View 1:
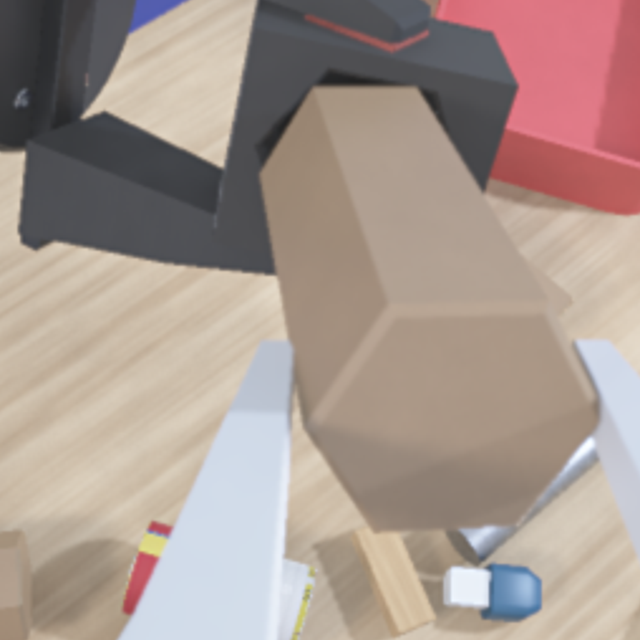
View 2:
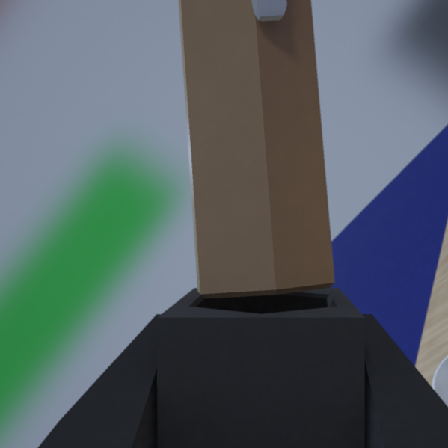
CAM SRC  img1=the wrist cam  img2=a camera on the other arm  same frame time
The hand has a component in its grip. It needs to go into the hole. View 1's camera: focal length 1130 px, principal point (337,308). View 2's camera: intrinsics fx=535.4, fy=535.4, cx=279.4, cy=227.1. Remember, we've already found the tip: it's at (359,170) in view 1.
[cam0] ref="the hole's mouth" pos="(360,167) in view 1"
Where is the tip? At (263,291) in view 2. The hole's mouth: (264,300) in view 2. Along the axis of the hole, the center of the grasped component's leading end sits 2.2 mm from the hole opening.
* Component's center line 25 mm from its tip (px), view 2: (256,197)
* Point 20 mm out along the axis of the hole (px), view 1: (365,213)
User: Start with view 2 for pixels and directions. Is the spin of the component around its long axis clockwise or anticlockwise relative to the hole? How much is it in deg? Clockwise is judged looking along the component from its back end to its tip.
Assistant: 11° anticlockwise
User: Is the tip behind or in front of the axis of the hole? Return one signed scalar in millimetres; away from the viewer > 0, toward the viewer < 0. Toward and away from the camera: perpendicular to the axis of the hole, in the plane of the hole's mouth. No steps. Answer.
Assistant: -0.2
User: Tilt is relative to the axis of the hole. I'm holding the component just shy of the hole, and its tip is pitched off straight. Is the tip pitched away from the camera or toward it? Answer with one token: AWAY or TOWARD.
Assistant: TOWARD
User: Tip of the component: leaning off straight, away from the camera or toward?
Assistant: Toward
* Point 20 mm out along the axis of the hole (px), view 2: (264,223)
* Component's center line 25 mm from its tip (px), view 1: (379,222)
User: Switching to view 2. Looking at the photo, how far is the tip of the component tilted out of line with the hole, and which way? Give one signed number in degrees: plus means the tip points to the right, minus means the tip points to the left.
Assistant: 4°
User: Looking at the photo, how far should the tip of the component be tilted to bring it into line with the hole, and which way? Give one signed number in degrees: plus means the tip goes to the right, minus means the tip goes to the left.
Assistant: -4°
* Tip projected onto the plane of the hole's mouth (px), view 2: (263,300)
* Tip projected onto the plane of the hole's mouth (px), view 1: (359,166)
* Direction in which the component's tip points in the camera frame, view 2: [0.08, 0.99, -0.07]
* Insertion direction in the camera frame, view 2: [0.00, 1.00, 0.01]
